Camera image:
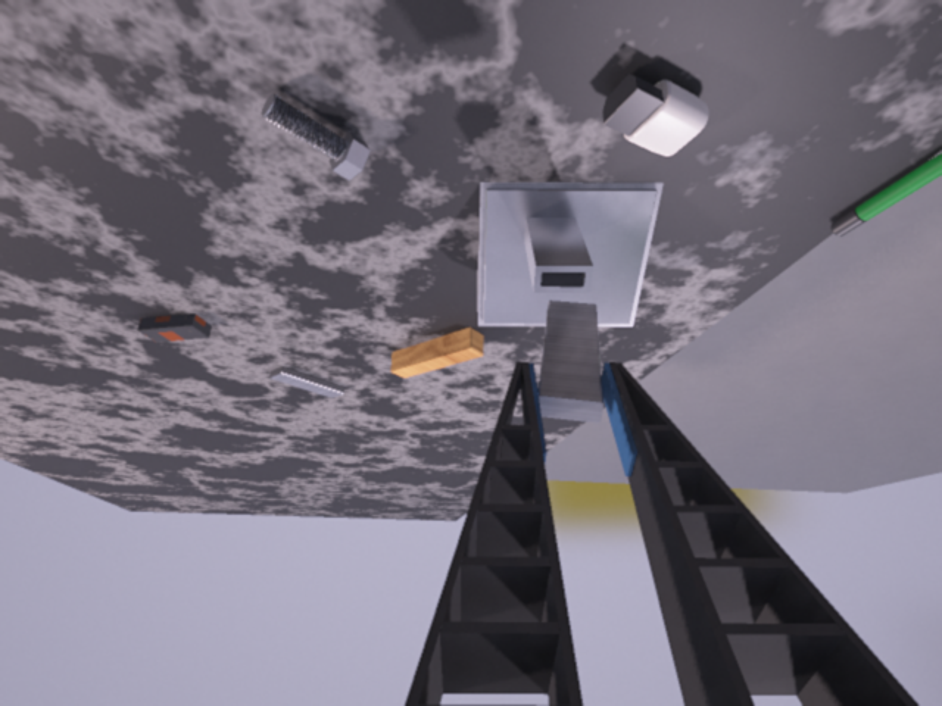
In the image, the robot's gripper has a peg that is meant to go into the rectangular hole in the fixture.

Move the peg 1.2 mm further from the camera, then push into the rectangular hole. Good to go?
No. Tilt the peg's tail end 7 deg to the right and 10 deg further from the camera, pivoting on its tip. Then make that move, and push it straight in.

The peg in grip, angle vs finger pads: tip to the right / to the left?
Right

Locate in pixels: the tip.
(571, 310)

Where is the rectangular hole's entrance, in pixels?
(563, 279)

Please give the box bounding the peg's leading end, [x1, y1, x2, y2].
[546, 300, 597, 320]

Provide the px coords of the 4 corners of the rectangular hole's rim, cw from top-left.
(541, 271), (586, 271), (584, 287), (540, 287)

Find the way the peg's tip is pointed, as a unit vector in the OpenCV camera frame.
[0.17, -0.48, 0.86]

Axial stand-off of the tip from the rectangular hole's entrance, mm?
25.9 mm

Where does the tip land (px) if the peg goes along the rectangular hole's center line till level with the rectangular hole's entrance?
(562, 277)
